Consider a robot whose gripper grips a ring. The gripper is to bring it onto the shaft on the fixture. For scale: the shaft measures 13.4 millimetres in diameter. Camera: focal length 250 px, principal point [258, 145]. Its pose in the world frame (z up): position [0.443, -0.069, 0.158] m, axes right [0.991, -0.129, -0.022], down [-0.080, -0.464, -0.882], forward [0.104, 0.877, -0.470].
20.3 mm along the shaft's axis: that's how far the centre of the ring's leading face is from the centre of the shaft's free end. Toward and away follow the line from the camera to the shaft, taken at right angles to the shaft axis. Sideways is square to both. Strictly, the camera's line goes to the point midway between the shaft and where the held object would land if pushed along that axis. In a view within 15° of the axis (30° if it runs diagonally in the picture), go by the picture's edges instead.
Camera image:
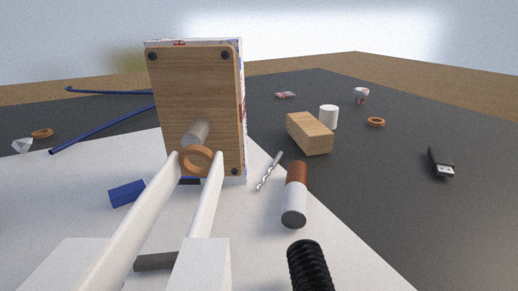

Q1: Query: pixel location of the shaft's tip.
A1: [191, 143]
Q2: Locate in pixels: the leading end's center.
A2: [199, 158]
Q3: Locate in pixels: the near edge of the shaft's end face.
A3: [195, 135]
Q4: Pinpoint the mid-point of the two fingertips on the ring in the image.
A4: [198, 164]
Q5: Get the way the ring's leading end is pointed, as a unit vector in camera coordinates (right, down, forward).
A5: [0.14, -0.62, 0.77]
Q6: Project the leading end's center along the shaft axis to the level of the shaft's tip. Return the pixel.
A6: [206, 142]
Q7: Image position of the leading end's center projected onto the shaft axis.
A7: [181, 159]
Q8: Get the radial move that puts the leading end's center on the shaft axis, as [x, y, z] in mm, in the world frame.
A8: [-10.2, 1.7, -0.5]
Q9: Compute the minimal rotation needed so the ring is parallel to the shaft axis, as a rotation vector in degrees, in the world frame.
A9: [-10, 2, 6]
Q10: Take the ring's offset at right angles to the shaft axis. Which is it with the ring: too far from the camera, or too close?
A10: Too close to the camera, 5.9 mm.
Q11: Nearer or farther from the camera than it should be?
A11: nearer
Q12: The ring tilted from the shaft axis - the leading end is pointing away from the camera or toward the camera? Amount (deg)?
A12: Toward, 11.9 degrees
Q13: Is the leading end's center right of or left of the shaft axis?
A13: Right
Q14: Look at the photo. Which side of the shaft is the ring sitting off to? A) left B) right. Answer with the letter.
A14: B
